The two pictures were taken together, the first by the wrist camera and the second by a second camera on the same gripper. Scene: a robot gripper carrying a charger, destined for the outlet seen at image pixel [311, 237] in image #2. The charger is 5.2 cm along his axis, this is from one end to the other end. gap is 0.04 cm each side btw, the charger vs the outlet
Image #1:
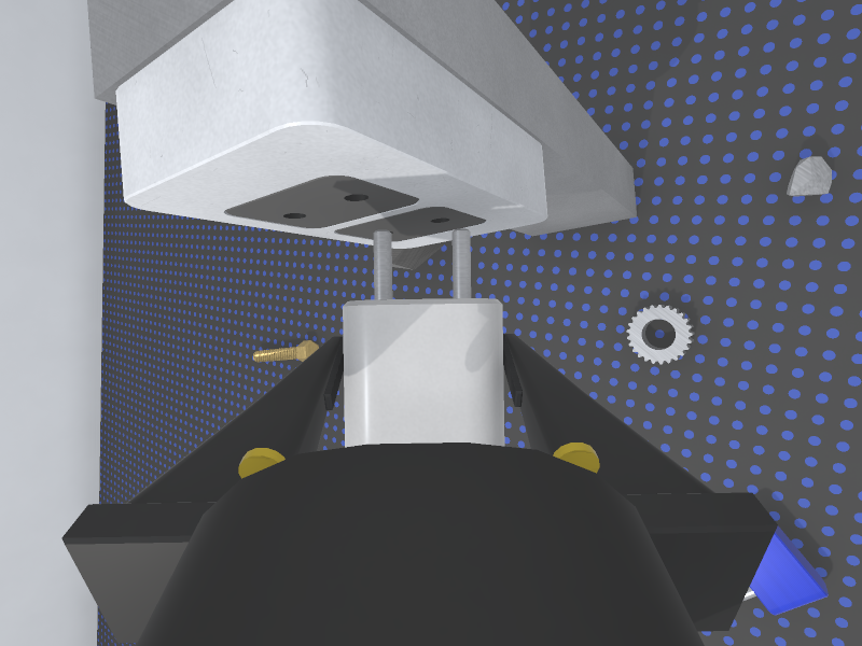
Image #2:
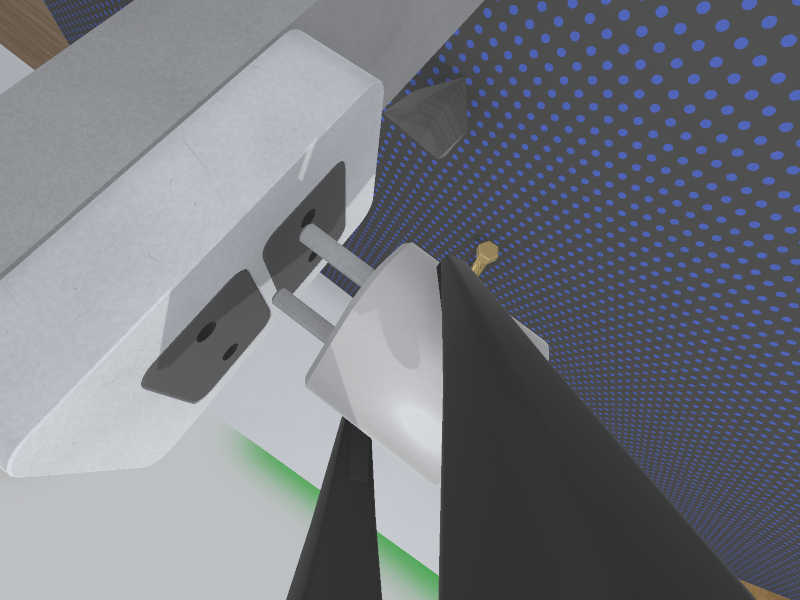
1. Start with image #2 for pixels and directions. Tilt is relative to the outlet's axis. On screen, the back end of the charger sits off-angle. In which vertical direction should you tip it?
Up
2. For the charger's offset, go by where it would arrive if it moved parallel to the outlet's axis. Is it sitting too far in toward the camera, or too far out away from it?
Too far in toward the camera
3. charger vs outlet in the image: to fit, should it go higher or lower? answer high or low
high
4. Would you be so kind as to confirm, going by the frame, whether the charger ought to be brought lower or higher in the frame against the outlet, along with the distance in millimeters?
Higher, 8 mm
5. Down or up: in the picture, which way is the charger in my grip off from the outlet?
down
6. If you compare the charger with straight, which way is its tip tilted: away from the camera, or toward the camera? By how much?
Toward the camera, 3 degrees
